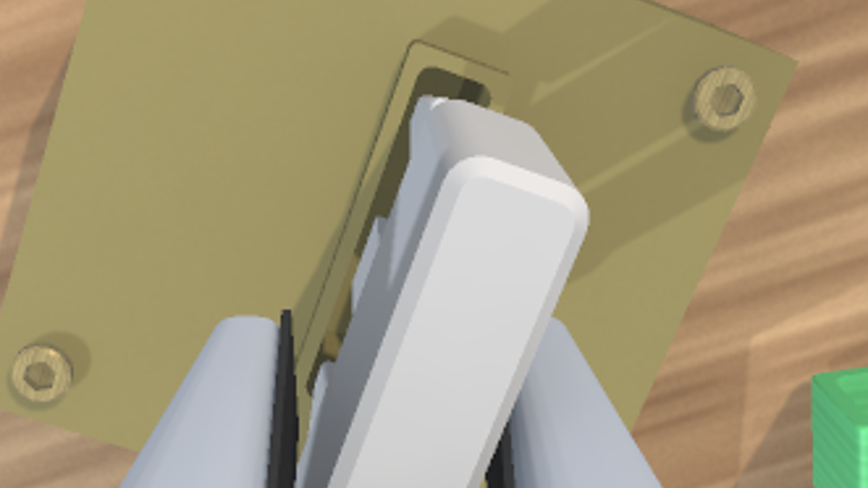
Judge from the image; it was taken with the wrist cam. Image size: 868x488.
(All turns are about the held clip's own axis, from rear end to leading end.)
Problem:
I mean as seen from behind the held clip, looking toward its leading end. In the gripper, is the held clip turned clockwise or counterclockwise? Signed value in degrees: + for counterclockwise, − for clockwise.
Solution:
-20
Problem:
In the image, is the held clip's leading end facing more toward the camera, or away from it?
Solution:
Away
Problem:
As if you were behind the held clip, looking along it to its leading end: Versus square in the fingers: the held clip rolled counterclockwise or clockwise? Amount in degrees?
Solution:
Clockwise, 20°
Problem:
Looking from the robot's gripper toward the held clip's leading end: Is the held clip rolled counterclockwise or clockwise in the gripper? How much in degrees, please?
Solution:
Clockwise, 20°
